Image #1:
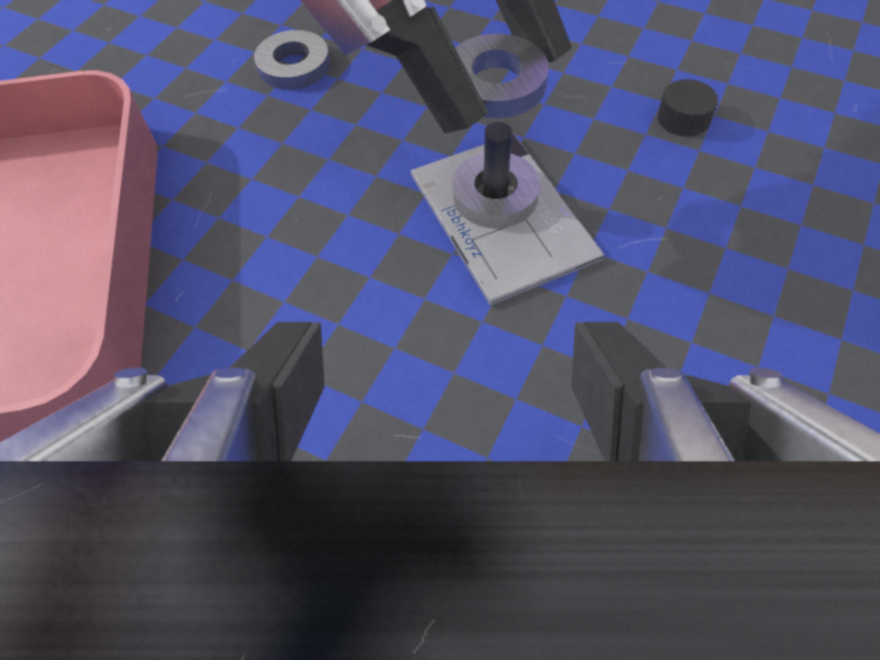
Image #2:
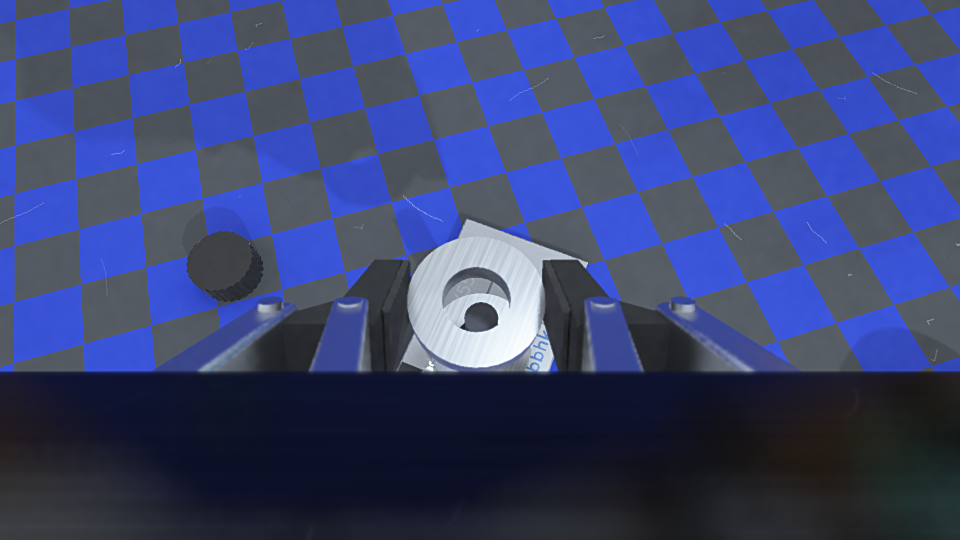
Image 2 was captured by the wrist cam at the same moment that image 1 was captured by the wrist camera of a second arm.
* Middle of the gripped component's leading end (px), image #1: (496, 84)
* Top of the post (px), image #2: (481, 318)
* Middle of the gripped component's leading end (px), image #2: (476, 308)
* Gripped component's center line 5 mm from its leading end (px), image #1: (496, 71)
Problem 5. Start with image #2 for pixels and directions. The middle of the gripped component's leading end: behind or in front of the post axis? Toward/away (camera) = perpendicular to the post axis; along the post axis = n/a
In front
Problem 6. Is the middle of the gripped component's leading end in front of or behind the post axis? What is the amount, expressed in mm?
In front, 3 mm
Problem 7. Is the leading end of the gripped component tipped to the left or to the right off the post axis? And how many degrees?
0°
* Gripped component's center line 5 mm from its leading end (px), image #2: (476, 301)
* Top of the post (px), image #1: (498, 131)
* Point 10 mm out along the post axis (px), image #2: (481, 307)
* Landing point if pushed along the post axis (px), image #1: (494, 125)
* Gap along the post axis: 18 mm
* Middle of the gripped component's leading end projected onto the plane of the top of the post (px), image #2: (476, 328)
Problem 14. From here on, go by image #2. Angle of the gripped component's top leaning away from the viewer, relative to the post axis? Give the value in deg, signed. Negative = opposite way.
0
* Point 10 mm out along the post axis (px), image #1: (499, 109)
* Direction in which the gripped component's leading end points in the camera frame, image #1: [0.03, 0.53, 0.85]
